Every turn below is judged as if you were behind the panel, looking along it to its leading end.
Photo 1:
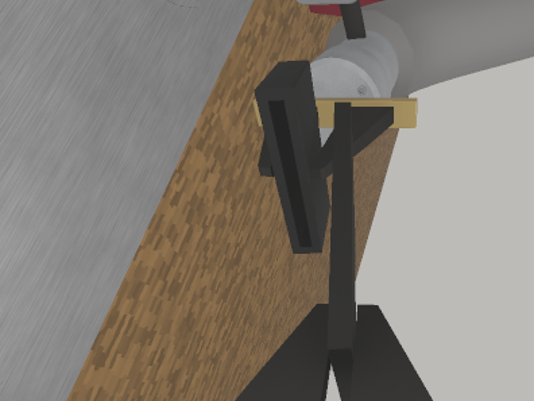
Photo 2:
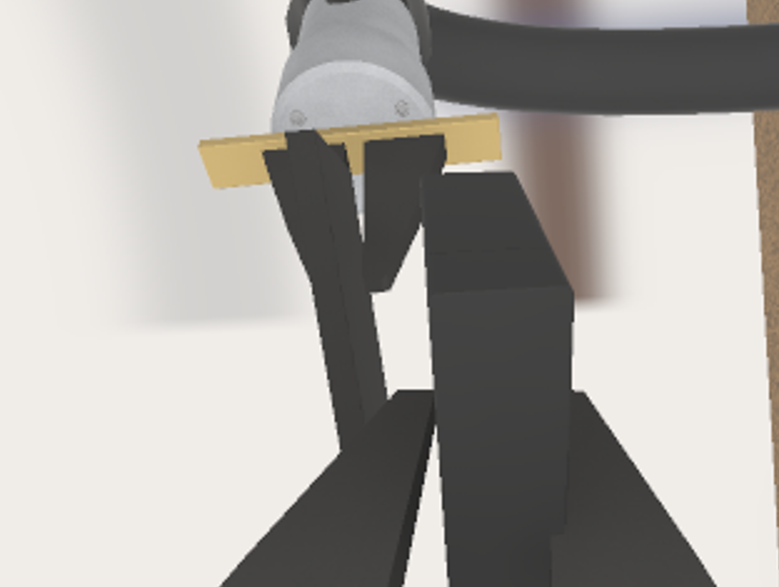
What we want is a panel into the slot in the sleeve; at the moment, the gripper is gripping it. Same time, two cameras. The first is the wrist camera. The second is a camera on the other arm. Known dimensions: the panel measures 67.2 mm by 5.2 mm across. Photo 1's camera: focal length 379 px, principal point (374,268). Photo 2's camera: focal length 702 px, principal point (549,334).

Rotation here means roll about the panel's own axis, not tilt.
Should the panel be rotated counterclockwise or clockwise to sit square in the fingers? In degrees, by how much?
0°
